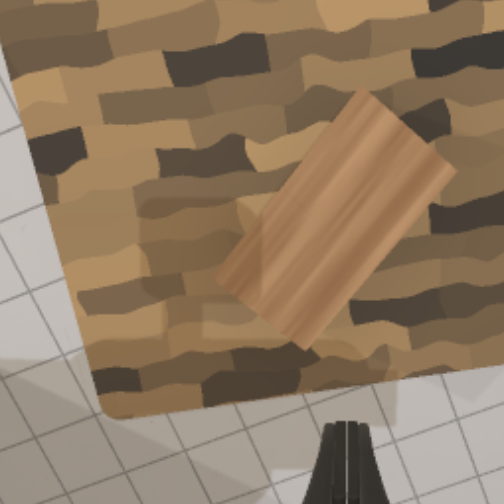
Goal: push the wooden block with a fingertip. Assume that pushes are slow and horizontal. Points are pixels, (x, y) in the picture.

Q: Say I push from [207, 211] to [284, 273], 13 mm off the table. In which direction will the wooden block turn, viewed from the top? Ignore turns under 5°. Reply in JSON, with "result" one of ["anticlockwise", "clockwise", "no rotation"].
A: {"result": "anticlockwise"}
